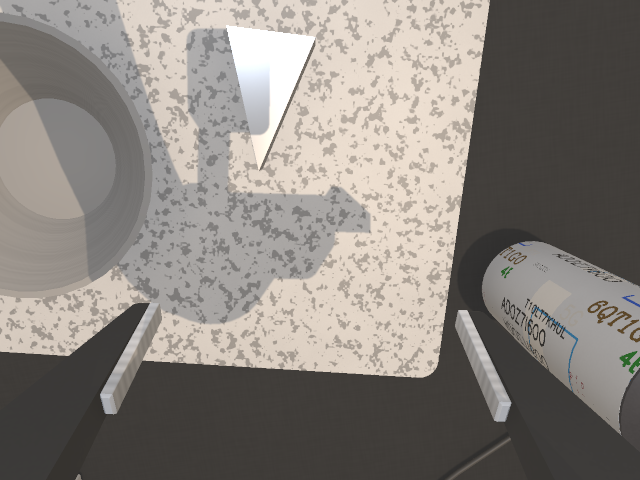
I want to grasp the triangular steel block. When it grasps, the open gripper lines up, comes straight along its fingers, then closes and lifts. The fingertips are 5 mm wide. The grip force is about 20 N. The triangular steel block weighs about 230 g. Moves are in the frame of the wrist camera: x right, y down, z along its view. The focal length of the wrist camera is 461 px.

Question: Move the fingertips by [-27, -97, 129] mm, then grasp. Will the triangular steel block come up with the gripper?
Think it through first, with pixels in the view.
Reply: Open fingertips: [196, 77] and [327, 82]
Their height above the table: 15 mm
Way in: clear.
The fingers overlap it by 6 mm from their tips.
Width at the pads: 30 mm
Once gripped, the pads press on it about 20° from head-on.
Weight: about 230 g
Center of mass: [268, 82]
The pads can hold that.
Answer: Yes
